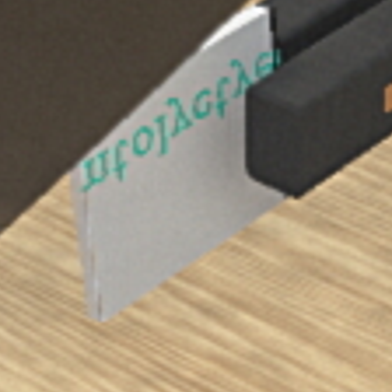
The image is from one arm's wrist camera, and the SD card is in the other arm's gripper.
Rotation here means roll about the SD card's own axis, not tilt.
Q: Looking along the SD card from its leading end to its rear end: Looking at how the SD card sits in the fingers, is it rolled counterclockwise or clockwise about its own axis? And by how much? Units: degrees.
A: Counterclockwise, 6°
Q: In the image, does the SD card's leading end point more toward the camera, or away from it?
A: Toward
